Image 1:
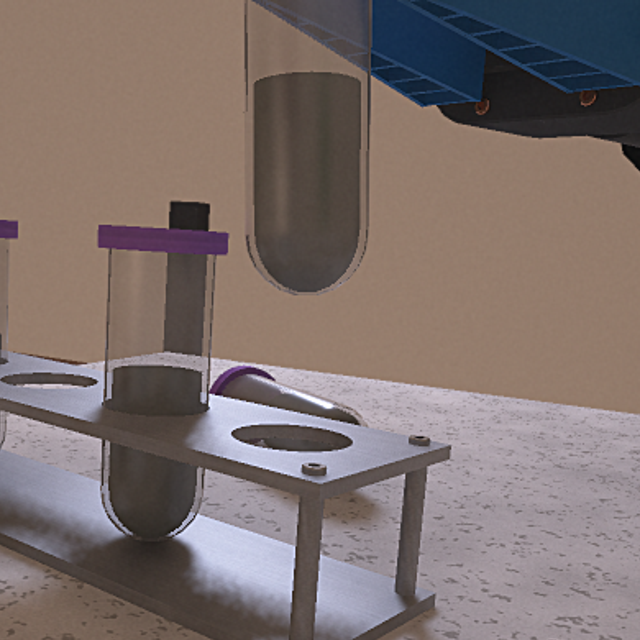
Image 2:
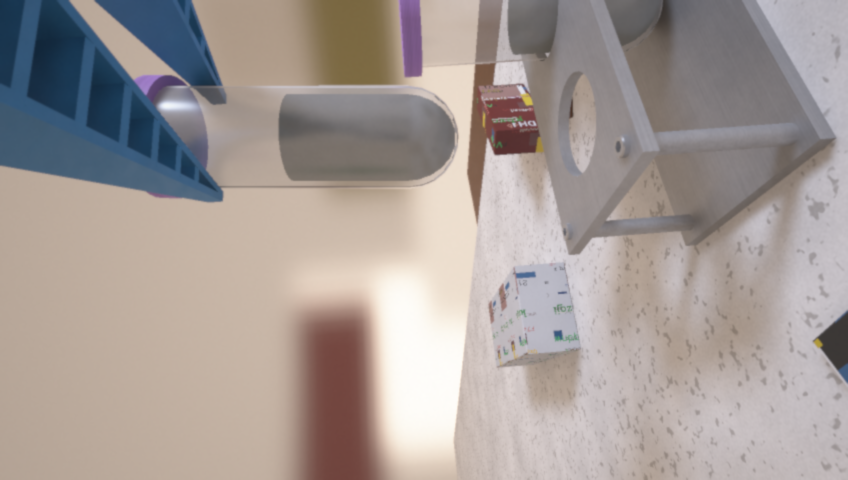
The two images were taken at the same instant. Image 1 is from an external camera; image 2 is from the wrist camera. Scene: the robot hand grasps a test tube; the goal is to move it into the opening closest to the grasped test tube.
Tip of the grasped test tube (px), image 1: (306, 295)
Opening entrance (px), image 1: (291, 437)
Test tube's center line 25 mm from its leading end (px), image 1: (306, 182)
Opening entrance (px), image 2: (574, 125)
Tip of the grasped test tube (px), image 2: (457, 138)
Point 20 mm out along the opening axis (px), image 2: (504, 130)
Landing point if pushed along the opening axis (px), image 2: (575, 130)
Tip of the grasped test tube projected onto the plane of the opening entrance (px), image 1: (296, 438)
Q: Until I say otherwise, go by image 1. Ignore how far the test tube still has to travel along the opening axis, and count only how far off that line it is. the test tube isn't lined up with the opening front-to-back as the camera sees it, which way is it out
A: forward, toward the camera
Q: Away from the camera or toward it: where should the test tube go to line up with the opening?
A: Away from it
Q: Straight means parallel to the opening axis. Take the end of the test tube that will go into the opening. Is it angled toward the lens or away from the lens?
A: Toward the lens
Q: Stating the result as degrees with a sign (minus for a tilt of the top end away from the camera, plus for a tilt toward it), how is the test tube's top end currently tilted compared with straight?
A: -3°
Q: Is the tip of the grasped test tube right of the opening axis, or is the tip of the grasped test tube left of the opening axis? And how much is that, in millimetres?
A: 1 mm right
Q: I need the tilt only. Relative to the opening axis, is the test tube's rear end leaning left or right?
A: Left
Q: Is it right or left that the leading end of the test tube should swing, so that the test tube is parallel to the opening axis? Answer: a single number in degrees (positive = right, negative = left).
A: -4
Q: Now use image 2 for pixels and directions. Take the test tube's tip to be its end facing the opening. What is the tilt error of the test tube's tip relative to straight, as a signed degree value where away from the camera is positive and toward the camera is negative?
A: -3°
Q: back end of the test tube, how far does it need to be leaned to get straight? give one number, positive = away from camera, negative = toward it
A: -3°
